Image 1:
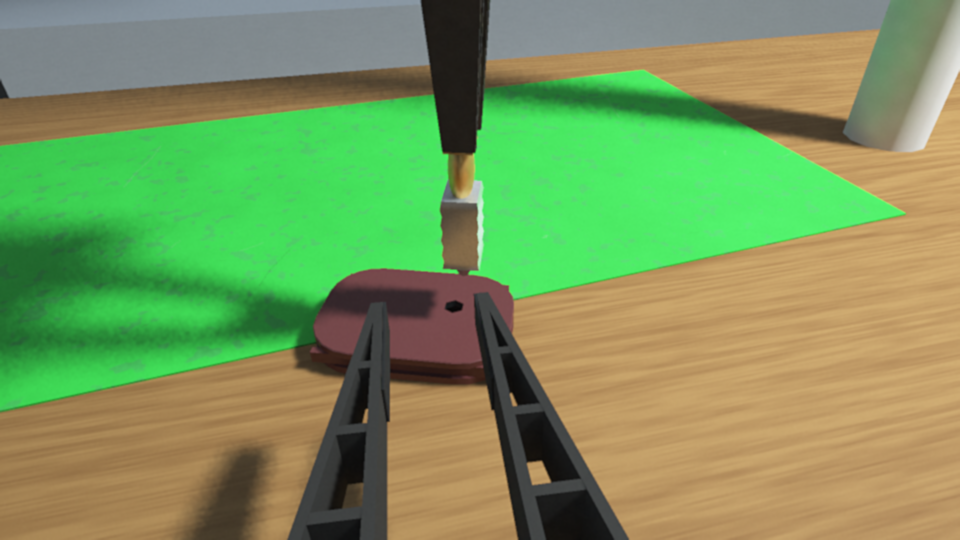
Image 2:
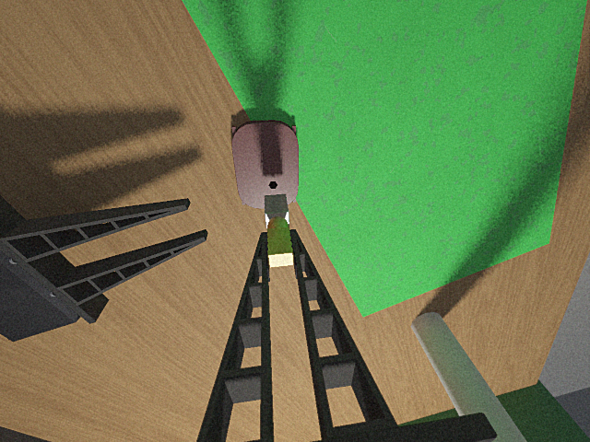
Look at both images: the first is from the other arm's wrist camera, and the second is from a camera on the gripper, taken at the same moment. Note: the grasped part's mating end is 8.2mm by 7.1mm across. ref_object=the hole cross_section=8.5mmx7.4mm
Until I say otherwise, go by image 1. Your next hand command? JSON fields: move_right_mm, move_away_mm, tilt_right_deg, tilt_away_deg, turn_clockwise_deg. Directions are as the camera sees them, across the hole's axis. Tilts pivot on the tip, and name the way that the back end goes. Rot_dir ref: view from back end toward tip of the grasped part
{"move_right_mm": -4.4, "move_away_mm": -0.3, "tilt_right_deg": 0, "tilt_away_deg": 0, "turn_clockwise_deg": 2}
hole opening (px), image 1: (454, 306)
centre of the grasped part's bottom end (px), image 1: (463, 273)
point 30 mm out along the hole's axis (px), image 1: (451, 245)
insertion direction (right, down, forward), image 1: [0.01, 0.81, 0.58]
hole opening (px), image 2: (273, 185)
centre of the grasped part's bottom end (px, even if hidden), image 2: (275, 197)
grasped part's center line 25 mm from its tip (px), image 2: (276, 212)
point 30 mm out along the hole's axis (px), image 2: (274, 200)
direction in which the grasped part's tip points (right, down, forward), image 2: [-0.12, -0.54, 0.83]
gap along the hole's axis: 16 mm
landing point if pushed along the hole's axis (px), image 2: (274, 189)
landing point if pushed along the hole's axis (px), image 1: (464, 305)
